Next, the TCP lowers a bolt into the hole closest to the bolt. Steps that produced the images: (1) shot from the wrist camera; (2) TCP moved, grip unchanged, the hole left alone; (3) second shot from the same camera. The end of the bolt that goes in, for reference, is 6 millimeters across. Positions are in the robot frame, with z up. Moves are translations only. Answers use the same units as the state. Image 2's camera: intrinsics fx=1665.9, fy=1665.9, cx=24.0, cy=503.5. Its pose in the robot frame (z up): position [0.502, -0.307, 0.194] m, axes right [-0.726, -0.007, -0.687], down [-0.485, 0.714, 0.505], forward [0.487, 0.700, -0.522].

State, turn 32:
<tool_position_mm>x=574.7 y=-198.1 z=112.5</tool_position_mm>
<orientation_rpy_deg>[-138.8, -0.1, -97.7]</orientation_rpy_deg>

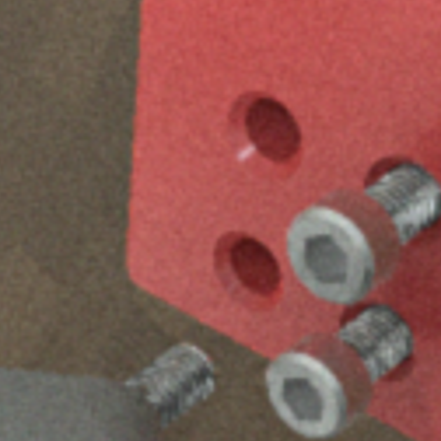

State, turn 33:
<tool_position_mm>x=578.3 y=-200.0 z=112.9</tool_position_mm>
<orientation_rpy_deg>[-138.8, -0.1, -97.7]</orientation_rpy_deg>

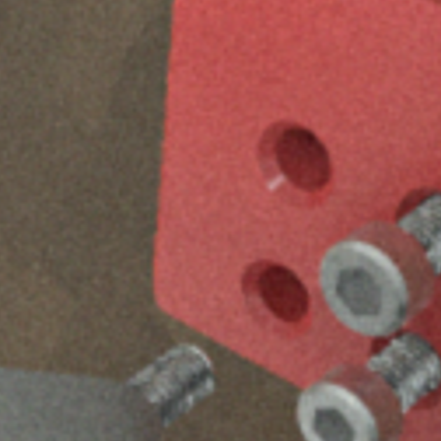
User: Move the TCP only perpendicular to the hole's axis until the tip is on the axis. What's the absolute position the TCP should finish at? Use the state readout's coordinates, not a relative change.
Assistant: x=578.1 y=-201.7 z=112.9

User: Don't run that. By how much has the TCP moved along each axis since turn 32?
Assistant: x=3.6 y=-1.9 z=0.4

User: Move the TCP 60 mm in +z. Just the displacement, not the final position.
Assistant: x=0.0 y=0.0 z=60.0
